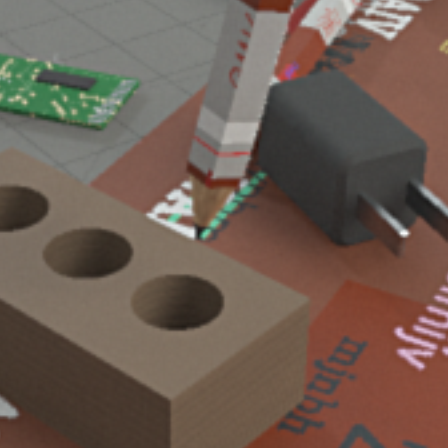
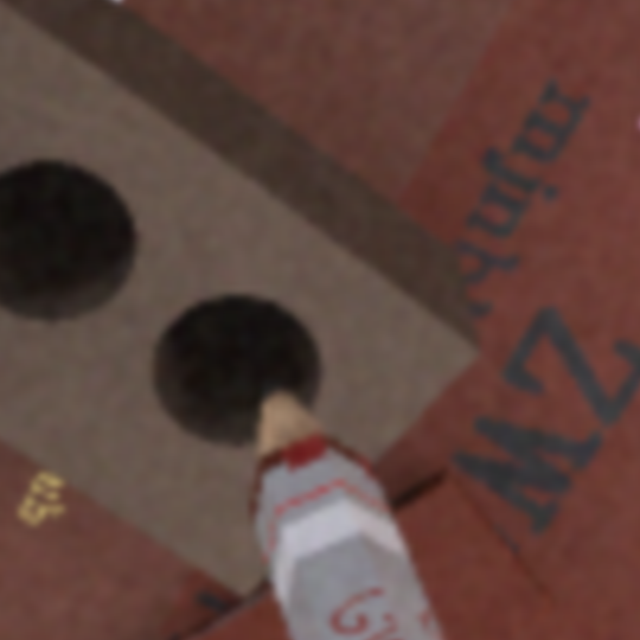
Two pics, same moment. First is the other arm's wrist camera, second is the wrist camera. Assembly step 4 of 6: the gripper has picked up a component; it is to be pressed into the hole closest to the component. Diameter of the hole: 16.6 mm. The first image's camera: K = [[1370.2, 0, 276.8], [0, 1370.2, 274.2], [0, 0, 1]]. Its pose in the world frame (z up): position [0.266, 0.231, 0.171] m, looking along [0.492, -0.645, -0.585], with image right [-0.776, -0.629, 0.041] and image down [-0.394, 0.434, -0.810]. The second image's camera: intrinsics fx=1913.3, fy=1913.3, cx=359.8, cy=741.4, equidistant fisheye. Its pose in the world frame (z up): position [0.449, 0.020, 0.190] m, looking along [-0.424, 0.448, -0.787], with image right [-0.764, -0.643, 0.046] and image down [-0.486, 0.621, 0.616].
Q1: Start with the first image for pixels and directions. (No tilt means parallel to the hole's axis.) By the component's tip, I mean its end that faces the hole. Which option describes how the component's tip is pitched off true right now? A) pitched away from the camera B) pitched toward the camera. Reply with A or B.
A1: A
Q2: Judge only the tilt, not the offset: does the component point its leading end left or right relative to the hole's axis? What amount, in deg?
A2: 11° left
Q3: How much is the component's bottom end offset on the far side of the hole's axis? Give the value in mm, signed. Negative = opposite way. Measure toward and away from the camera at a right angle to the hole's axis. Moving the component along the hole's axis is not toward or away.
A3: 4.2
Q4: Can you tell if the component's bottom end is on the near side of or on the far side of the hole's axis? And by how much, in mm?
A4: 4.2 mm to the far side
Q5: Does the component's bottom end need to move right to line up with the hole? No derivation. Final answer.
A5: No
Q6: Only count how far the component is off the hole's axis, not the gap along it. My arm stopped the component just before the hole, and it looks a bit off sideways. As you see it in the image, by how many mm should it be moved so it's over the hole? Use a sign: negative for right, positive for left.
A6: +3.5 mm
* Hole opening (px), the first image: [177, 301]
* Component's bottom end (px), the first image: [197, 236]
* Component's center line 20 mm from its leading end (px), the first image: [221, 147]
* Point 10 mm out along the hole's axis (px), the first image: [177, 255]
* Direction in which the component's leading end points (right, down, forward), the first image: [-0.24, 0.71, 0.66]
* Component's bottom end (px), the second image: [271, 385]
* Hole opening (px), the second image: [236, 372]
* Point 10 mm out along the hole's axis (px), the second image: [235, 420]
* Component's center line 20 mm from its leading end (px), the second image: [320, 517]
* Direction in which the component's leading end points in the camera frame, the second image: [-0.24, -0.69, 0.68]
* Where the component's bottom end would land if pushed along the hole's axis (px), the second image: [270, 331]
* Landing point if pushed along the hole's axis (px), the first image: [197, 287]
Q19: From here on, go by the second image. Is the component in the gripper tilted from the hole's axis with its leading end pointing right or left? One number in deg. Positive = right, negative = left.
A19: -12
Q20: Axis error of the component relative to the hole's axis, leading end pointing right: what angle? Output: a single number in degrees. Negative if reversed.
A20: -12
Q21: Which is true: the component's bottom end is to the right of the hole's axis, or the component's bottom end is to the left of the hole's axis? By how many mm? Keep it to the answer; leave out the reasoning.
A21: 3.2 mm right
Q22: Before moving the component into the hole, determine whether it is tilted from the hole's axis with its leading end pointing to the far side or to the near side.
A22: Near side
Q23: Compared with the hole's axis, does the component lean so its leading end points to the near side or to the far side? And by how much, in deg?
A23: 7° to the near side
